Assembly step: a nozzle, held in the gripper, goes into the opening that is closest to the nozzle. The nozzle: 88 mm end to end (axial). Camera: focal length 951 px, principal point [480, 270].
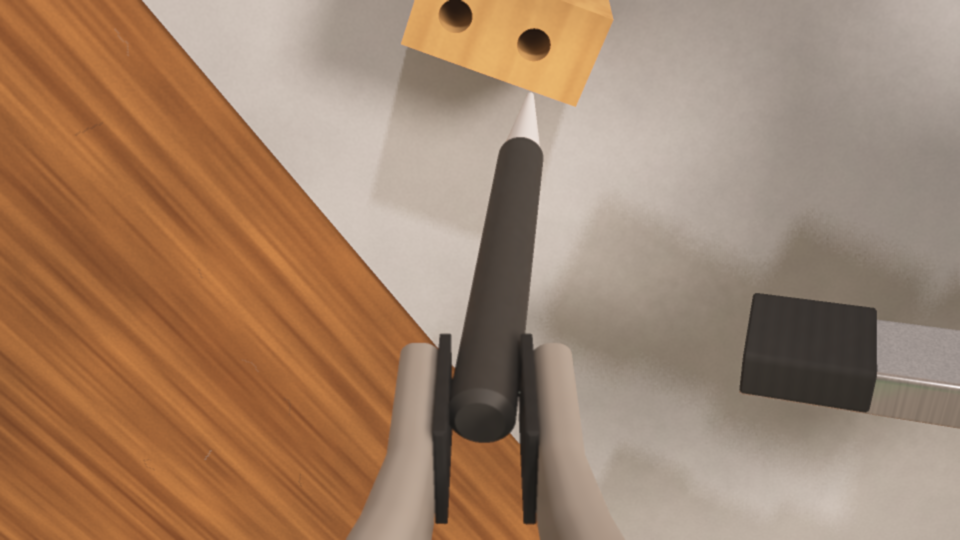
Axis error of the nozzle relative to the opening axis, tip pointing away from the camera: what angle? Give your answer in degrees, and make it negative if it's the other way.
-1
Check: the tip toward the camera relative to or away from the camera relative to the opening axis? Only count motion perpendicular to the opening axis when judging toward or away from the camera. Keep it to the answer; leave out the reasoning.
Away
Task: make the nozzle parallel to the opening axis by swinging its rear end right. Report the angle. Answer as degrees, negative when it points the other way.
3
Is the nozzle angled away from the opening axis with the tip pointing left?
No
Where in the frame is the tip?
[530, 95]
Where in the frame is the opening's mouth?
[533, 44]
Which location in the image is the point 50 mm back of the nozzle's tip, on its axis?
[509, 232]
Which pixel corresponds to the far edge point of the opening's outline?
[533, 61]
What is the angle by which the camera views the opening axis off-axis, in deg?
17°
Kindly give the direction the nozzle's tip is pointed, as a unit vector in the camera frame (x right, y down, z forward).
[0.10, -0.52, 0.85]
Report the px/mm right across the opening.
5.1
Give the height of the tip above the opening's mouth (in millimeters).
21.6 mm
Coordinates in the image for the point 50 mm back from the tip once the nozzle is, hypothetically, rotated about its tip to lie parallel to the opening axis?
[527, 229]
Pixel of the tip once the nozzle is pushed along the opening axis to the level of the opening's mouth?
[531, 56]
